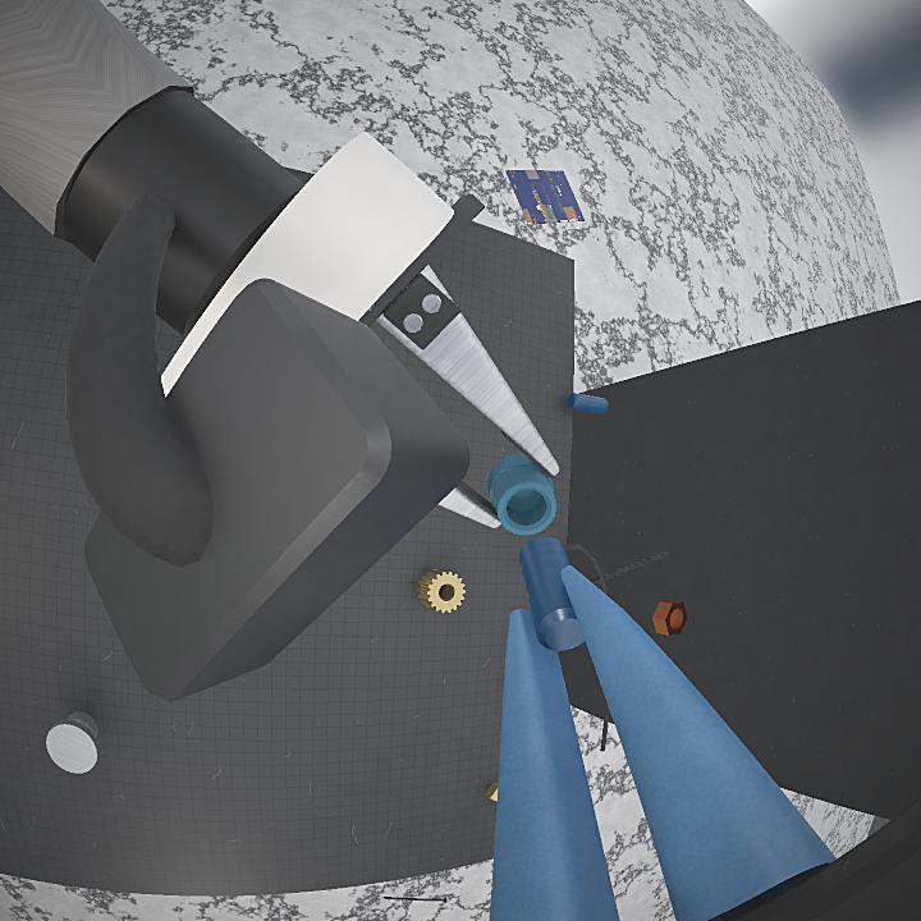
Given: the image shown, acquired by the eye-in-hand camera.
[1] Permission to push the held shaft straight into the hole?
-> Yes. It's lined up and straight, so push it straight in.

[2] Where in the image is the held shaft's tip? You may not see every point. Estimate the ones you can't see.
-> (541, 553)

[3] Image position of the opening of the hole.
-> (527, 509)

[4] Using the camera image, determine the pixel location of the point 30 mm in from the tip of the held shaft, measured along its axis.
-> (559, 614)

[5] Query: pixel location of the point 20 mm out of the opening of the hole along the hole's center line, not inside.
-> (536, 537)

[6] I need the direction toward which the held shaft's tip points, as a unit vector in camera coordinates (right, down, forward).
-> [-0.03, -0.37, 0.93]

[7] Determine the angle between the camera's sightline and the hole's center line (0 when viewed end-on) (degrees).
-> 29 degrees

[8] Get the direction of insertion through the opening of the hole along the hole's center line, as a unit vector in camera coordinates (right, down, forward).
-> [-0.03, -0.37, 0.93]

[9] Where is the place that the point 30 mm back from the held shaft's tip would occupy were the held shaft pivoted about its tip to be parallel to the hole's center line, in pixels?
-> (559, 614)

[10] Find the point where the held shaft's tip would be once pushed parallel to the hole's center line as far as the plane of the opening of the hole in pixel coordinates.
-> (527, 509)
